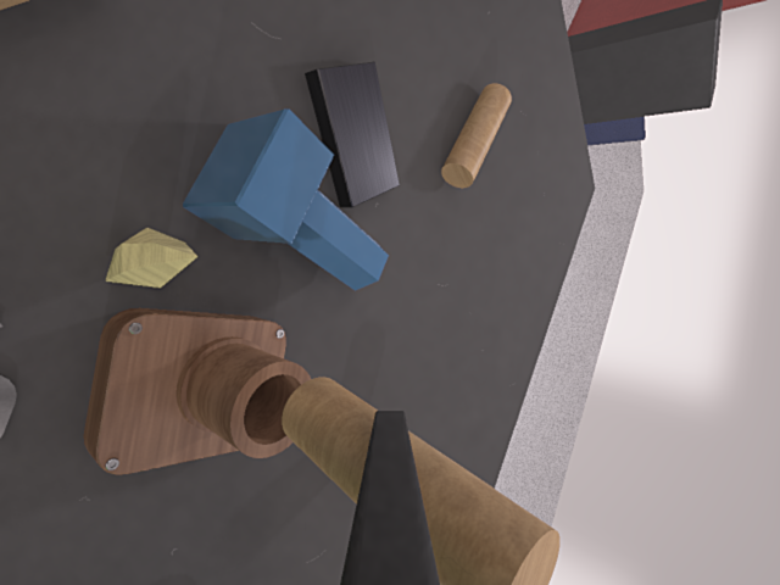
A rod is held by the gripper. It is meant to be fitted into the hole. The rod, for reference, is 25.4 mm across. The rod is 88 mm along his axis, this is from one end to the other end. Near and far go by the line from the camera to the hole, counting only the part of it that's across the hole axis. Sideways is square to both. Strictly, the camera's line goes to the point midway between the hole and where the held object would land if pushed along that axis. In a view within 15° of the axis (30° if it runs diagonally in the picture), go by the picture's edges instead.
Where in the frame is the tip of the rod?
(313, 409)
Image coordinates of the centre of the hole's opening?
(276, 409)
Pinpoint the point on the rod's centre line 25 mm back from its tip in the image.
(354, 442)
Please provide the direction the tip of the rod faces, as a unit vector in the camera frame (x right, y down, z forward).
[-0.67, -0.23, 0.71]
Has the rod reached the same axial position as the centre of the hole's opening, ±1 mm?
No
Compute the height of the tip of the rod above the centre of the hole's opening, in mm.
12
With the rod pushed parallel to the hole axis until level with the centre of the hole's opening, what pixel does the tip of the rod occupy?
(293, 400)
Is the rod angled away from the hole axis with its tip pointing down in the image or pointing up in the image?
Up
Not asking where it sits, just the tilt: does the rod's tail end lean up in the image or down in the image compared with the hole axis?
Down
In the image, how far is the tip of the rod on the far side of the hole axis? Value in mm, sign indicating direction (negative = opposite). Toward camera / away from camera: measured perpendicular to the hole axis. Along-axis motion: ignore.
6
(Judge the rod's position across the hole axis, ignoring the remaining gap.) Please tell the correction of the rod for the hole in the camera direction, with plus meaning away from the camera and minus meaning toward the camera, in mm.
-6 mm
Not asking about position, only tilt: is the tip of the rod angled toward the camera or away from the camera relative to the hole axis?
Away
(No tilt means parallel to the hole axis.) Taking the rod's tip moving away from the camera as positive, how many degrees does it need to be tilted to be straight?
-3°
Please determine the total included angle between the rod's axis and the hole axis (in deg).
9
